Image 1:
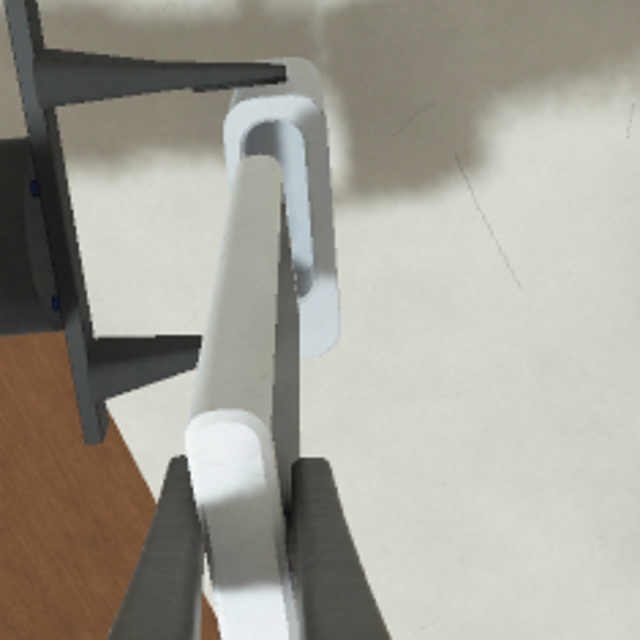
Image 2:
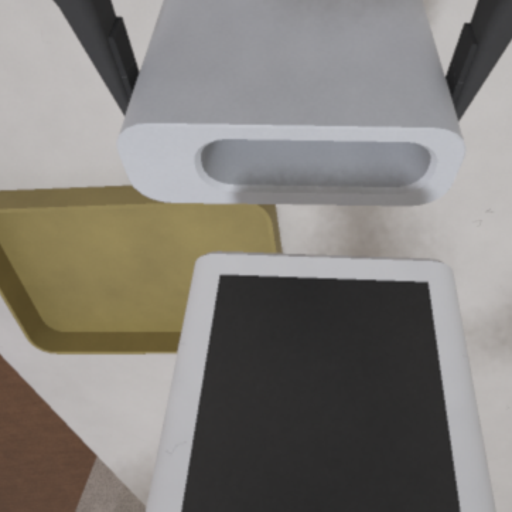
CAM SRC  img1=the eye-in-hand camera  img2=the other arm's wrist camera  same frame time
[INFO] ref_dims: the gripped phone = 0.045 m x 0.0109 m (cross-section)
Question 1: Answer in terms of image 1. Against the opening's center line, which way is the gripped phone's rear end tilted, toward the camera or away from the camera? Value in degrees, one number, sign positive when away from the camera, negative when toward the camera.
2
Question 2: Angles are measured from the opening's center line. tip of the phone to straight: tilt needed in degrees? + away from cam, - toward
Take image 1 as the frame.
+2°
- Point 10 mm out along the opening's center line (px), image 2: (316, 206)
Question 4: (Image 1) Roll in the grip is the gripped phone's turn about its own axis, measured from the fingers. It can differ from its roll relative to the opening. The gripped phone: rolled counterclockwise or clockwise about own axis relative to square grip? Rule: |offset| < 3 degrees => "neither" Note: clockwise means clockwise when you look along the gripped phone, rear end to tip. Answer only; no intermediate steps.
Counterclockwise
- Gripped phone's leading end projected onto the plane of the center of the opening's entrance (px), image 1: (270, 213)
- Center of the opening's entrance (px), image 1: (279, 215)
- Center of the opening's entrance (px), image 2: (315, 168)
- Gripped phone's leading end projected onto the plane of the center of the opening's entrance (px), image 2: (319, 161)
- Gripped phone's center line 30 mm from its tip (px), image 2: (320, 459)
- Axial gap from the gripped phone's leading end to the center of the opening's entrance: 24.7 mm
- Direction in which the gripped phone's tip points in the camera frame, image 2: [0.05, -0.77, 0.64]
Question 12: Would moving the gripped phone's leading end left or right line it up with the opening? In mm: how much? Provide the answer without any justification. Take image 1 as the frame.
Right, 2.4 mm
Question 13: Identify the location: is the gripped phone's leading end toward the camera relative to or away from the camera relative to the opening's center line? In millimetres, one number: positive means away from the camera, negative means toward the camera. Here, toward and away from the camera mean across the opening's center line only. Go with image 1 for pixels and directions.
-0.3
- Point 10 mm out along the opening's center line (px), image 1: (279, 227)
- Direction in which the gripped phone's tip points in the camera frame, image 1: [0.11, -0.43, 0.90]
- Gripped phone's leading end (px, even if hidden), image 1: (268, 244)
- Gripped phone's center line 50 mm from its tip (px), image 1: (261, 338)
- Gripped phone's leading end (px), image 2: (322, 266)
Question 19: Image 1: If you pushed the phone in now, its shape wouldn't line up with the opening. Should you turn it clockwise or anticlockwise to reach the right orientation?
Turn it clockwise.
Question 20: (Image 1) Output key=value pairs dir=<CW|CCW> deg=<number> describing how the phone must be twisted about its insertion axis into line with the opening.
dir=CW deg=2
